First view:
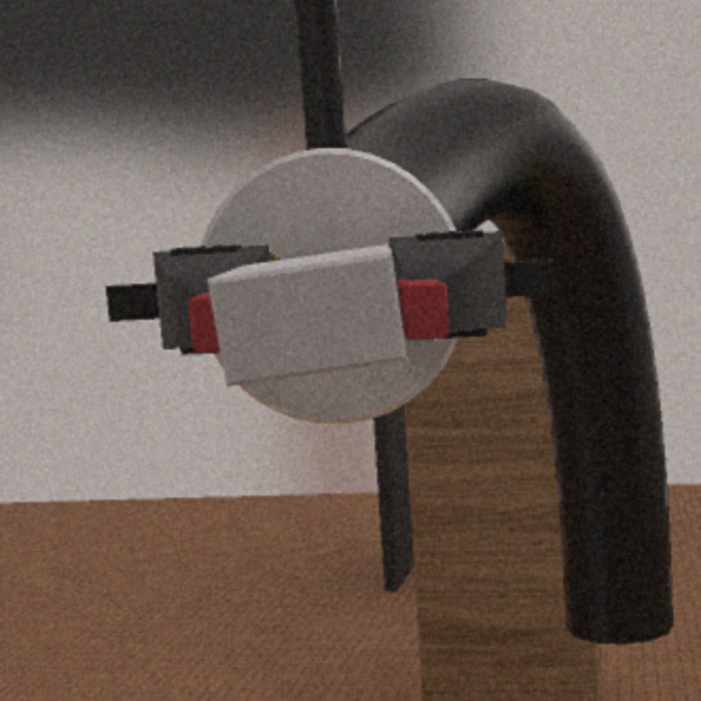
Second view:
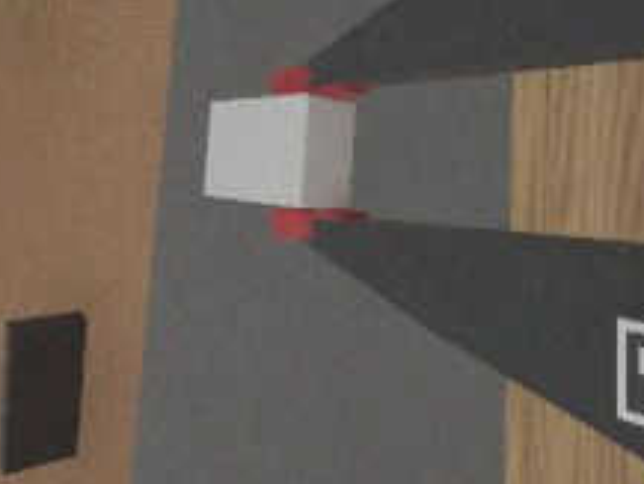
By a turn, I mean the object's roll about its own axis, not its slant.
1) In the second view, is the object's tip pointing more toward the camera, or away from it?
Away
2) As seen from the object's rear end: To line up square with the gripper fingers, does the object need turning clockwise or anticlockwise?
Anticlockwise
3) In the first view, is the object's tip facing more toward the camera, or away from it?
Toward
